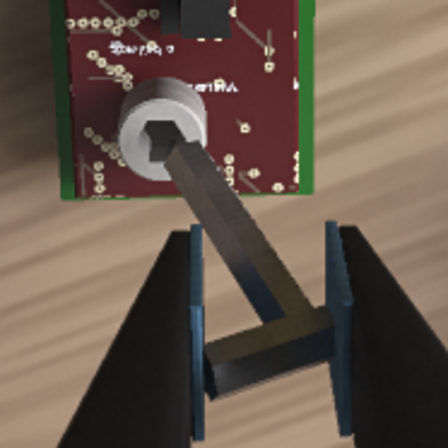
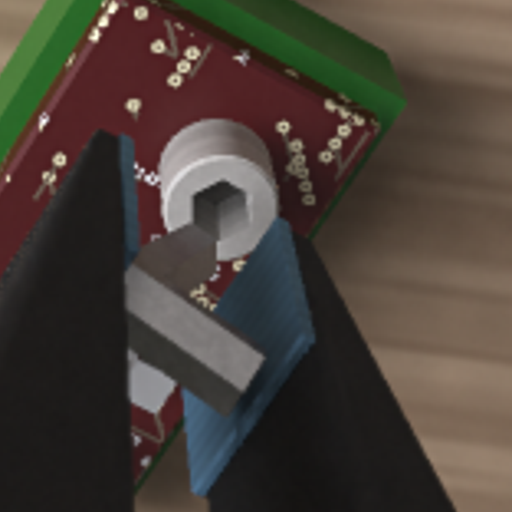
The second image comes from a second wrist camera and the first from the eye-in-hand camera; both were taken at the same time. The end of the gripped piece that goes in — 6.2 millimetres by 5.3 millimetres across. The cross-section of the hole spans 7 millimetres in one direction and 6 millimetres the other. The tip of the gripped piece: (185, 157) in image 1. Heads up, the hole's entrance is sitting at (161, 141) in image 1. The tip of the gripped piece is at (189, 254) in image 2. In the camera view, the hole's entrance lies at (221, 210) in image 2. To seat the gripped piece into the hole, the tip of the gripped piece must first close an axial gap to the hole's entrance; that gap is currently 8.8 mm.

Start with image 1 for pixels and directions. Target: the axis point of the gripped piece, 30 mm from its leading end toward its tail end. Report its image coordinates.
(293, 323)

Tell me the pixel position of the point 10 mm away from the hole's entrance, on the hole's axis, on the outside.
(158, 174)

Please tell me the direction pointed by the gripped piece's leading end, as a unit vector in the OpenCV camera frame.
[-0.43, -0.48, 0.76]

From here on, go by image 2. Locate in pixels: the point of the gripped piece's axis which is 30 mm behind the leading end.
(130, 292)

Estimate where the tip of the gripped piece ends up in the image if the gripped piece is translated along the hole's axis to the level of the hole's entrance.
(184, 208)

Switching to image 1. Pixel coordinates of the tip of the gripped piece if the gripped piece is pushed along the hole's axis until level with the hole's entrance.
(186, 129)

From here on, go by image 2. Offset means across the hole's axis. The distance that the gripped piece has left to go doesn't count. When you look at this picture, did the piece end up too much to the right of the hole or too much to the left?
left

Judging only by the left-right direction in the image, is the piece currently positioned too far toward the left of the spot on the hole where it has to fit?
Yes

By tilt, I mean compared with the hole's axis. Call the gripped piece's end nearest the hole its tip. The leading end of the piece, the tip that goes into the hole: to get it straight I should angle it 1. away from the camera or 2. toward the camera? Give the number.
2

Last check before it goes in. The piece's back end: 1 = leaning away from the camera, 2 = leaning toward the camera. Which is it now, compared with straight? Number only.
2
